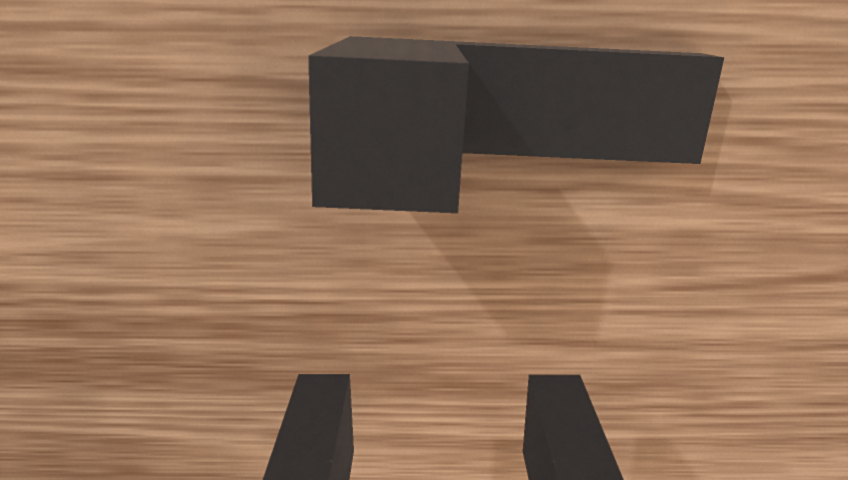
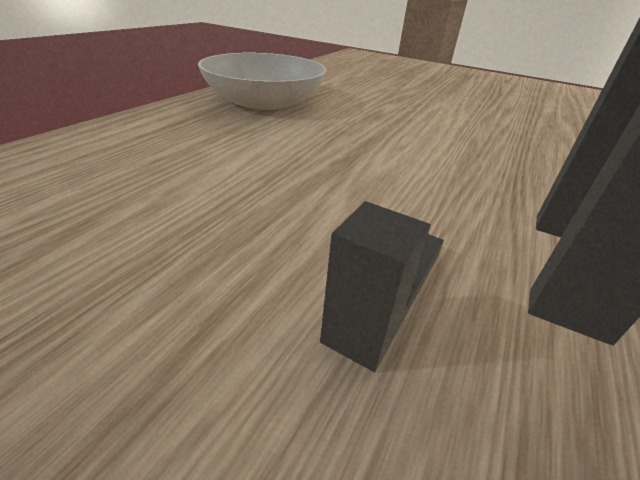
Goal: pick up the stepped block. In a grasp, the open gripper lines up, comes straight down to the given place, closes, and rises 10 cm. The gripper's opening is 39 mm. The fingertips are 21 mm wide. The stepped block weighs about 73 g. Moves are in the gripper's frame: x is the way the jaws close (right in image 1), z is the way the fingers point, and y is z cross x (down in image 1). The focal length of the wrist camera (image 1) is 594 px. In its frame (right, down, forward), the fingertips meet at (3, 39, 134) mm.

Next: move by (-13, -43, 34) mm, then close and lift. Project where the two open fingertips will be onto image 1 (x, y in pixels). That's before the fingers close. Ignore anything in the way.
(307, 184) and (461, 184)

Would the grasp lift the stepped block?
Yes

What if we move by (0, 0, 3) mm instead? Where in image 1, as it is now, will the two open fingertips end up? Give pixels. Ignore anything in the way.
(354, 401) and (522, 402)
